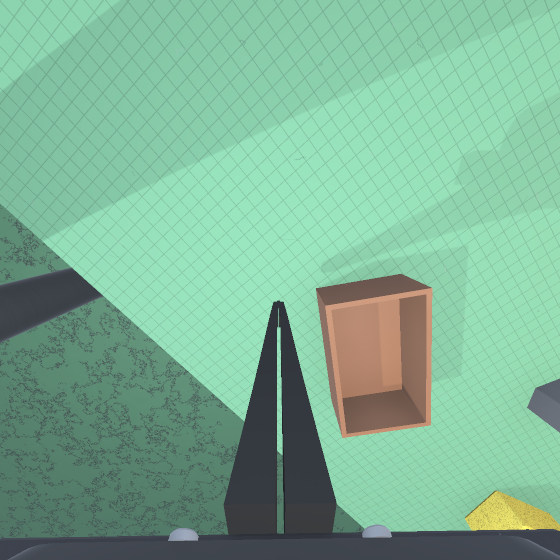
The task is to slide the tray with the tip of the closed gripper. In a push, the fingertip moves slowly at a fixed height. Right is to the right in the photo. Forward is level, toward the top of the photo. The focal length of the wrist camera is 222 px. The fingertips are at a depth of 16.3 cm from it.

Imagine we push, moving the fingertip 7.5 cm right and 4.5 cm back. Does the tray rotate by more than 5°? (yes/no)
yes

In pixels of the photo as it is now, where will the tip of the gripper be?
(373, 358)

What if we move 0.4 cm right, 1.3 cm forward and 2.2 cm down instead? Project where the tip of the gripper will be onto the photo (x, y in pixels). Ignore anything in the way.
(283, 280)

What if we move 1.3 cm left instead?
(260, 305)

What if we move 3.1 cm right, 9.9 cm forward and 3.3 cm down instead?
(318, 166)

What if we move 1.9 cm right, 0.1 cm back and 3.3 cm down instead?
(300, 292)
